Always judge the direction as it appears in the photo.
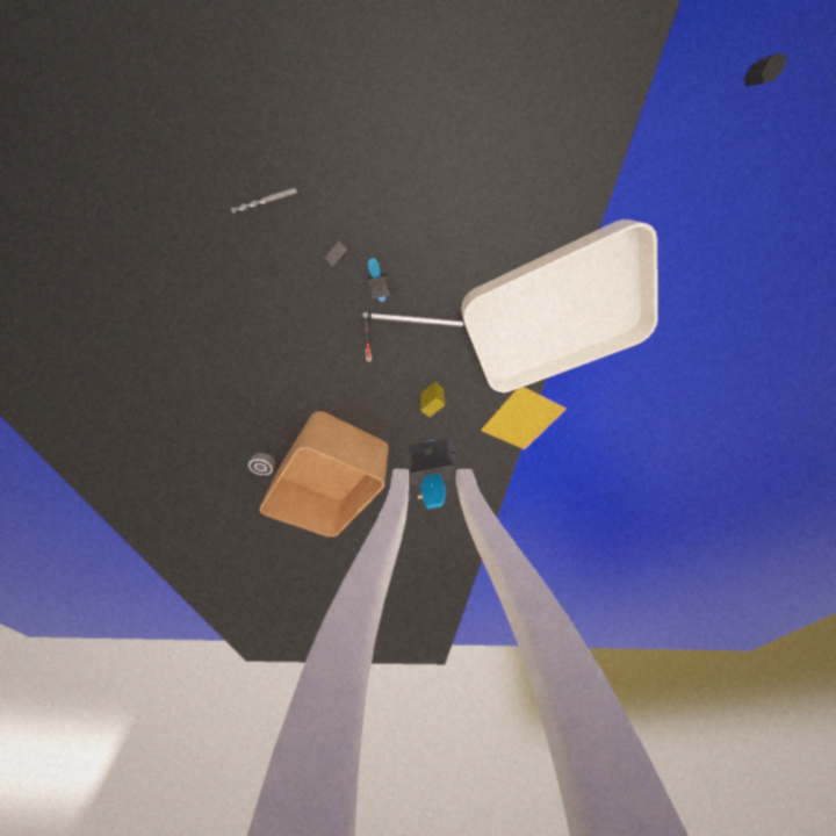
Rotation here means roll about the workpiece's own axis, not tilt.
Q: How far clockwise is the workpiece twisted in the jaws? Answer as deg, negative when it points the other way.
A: -16
